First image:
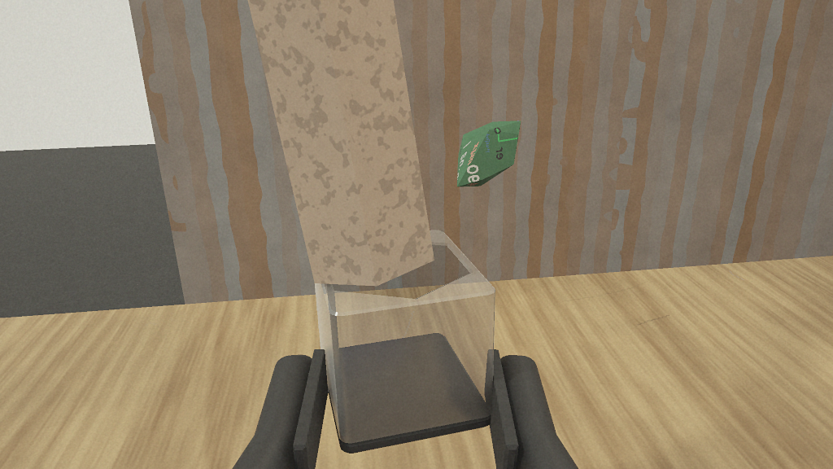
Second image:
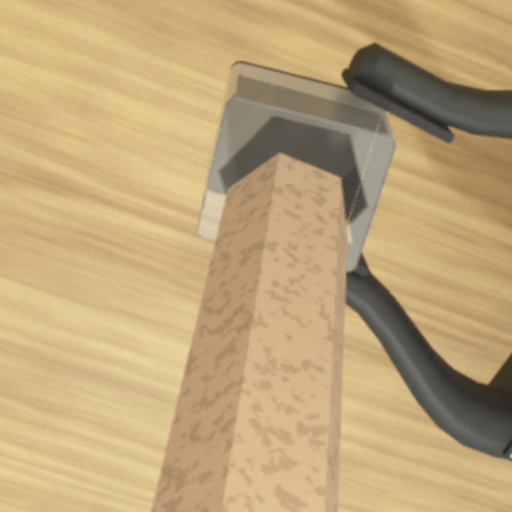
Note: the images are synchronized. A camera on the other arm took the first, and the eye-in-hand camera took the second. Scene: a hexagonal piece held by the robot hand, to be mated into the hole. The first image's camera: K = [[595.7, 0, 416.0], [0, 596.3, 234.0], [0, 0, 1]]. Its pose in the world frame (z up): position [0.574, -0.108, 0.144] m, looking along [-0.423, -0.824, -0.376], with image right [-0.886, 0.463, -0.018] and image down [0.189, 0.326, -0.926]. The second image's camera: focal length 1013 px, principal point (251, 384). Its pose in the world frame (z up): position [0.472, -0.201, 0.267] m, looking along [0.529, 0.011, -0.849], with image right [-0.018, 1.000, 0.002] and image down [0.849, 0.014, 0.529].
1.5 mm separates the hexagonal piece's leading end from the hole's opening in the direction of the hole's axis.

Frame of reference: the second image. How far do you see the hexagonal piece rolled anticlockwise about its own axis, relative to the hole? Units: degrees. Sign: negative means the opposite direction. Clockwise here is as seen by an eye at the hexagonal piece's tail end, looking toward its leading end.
-8

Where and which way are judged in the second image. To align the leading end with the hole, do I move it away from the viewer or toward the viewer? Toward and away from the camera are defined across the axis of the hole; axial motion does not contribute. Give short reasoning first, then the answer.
The second image: leading end at (288, 212), hole at (293, 189)
The first image: leading end at (373, 258), hole at (395, 264)
Let g be the gap along the axis, d the offset away from the second image's camera, and s the offset to the right in the second image
s ≈ -1.1 mm
In the second image it looks 3.9 mm out along the axis: 0.35 g + 0.94 d + 0.01 s = 3.9
In the first image it looks 1.1 mm out along the axis: 0.92 g - 0.19 d - 0.35 s = 1.1
Solving: g = 1.5 mm, d = 3.6 mm
Final answer: toward

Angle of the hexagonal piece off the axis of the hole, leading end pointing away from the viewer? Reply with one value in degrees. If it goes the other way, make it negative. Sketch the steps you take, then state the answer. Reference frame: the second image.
Leading end at (288, 212)
50 mm back along its center line: (264, 391)
If it were straight, that would be at (291, 356)
The difference has a component of 35.6 px away from the viewer
At about 6.5 px/mm, that's 35.6 / 6.5 = 5.5 mm
Its tail end leans asin(5.5 / 50) = 6° that way, so its leading end points toward the viewer
Final answer: -6

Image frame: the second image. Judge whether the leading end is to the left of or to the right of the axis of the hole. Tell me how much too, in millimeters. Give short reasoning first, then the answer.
Leading end at (288, 212), hole at (293, 189)
Gap along the axis ≈ 1.5 mm
Pushed straight in, it lands at (288, 209)
Its miss has a component of 6.5 px to the left
Scale that way ≈ 5.79 px/mm
Offset = 6.5 / 5.79 = 1.1 mm
Final answer: left, 1.1 mm

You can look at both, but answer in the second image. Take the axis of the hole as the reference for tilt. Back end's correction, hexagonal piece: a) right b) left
a

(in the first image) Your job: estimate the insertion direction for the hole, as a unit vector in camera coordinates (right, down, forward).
[0.02, 0.94, 0.35]

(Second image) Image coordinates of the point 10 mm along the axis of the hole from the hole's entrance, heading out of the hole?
(294, 211)

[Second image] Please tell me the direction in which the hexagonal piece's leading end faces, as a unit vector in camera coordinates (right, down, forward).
[0.09, -0.61, 0.79]

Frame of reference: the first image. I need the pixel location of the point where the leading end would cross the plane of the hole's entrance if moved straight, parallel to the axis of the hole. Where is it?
(373, 267)

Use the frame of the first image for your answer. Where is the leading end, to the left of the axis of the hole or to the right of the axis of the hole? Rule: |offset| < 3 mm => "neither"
left

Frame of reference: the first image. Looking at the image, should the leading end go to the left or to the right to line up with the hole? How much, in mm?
right, 3.7 mm
